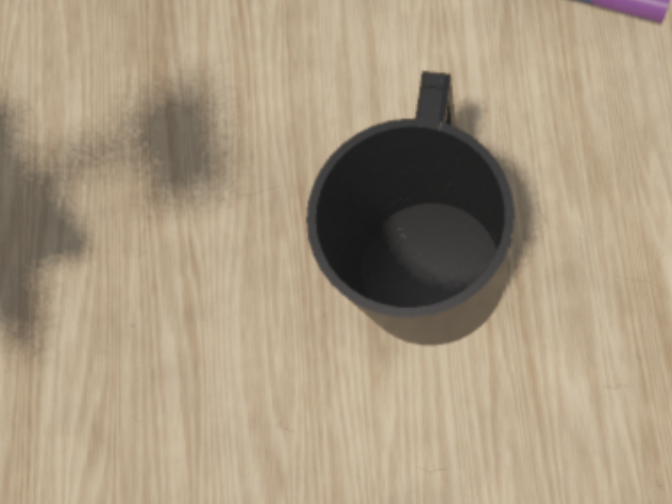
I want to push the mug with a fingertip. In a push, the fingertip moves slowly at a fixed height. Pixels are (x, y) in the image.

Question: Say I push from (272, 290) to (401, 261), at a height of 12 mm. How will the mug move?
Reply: It slides along with almost no turn.
